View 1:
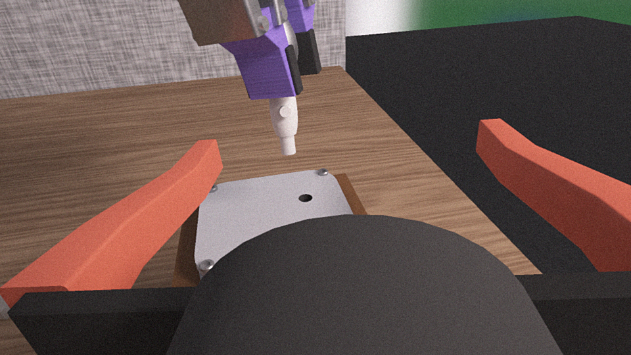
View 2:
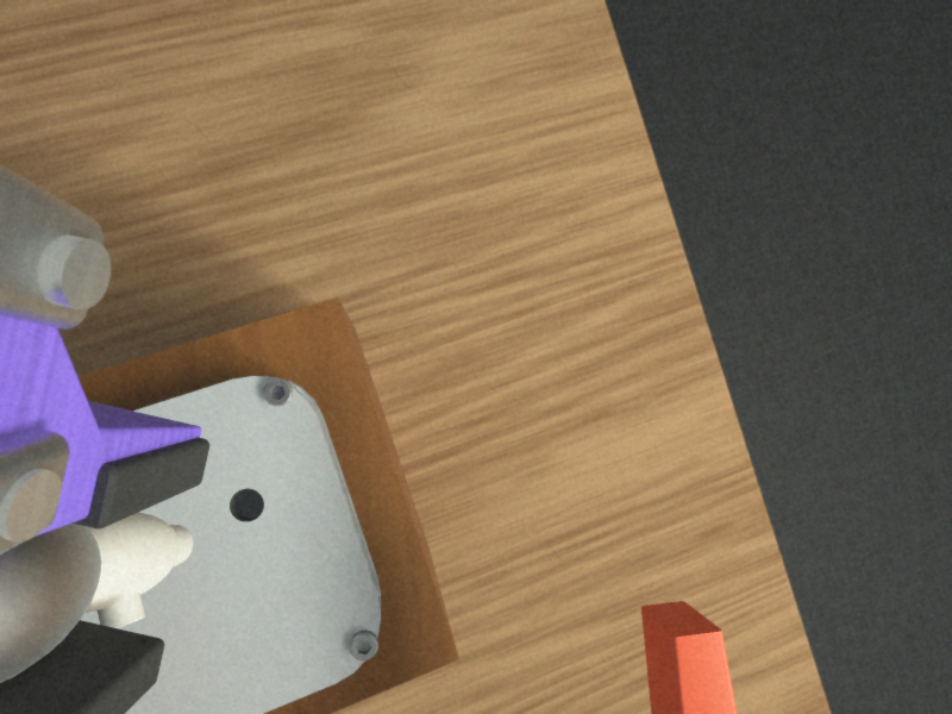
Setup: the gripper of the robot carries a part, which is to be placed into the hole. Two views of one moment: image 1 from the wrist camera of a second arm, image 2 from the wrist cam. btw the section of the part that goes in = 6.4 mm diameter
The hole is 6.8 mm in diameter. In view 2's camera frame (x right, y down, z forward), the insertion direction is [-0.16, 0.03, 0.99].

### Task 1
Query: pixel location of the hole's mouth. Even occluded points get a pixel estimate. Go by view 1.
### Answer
[305, 198]
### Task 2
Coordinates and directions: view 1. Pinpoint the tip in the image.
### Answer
[288, 153]
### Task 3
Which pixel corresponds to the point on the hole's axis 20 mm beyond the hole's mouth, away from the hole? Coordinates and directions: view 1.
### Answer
[302, 161]
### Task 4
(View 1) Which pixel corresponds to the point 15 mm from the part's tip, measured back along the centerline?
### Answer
[284, 120]
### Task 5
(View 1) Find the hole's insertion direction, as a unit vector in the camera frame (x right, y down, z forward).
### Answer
[0.05, 0.85, 0.53]
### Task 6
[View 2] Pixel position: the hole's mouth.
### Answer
[246, 505]
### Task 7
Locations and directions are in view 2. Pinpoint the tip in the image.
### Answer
[173, 545]
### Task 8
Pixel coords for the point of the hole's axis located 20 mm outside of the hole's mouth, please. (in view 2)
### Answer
[220, 530]
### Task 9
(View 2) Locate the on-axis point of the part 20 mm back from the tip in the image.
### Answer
[108, 558]
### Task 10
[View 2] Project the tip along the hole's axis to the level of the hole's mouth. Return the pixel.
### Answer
[215, 510]
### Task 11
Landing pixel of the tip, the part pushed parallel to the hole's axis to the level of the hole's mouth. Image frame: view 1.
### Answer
[292, 198]
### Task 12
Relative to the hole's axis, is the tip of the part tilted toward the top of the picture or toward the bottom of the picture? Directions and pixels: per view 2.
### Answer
Down
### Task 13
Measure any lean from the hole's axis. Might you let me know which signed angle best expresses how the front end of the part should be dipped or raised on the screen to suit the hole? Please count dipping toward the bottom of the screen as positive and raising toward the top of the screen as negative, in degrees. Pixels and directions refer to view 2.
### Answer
-11°
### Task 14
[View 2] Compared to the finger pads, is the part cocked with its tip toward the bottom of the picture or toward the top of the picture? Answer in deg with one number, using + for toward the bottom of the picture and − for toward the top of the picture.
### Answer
+13
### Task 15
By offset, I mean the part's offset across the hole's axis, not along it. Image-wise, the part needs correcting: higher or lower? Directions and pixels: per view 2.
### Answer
Higher
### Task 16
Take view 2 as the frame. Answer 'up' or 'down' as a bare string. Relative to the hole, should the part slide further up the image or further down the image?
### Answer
up
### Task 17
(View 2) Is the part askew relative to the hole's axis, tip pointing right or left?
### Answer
Right
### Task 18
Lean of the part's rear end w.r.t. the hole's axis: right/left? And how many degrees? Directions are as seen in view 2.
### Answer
Left, 4 degrees
